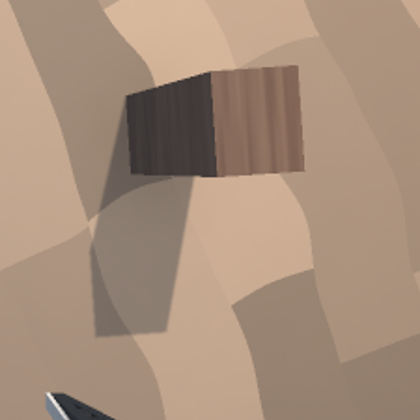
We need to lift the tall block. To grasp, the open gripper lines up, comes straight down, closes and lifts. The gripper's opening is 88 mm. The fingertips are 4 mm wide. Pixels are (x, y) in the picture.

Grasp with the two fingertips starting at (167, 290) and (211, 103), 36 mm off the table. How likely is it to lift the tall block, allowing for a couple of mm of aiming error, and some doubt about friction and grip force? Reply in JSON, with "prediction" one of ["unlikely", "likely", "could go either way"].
{"prediction": "unlikely"}
